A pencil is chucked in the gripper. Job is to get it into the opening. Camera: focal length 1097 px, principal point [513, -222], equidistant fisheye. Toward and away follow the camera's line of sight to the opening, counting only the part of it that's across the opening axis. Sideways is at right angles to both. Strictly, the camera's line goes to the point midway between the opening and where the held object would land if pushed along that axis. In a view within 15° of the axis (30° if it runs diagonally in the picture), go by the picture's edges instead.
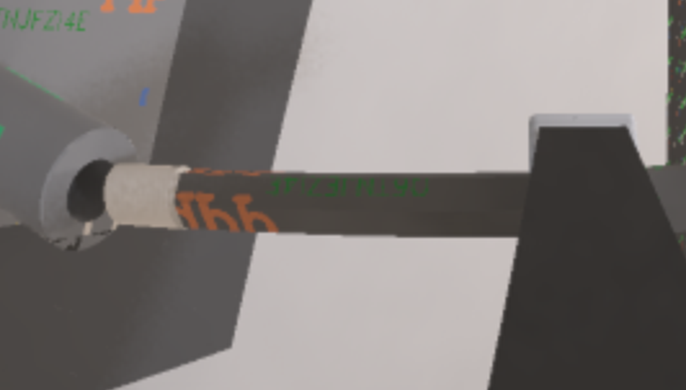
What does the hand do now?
Tilt the pencil's tail end 22° toward the bottom of the picture, pivoting on its leading end. Move the pencil 2 mm toward the bottom of the picture and 1 mm nearer to the camera. Then push it straight in.
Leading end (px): [116, 193]
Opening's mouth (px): [92, 191]
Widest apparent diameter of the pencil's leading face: 48 px
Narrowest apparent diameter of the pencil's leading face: 27 px
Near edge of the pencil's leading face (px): [103, 185]
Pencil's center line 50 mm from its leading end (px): [424, 204]
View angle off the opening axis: 51°
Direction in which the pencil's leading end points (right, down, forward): [-0.97, 0.11, 0.21]
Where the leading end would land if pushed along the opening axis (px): [102, 185]
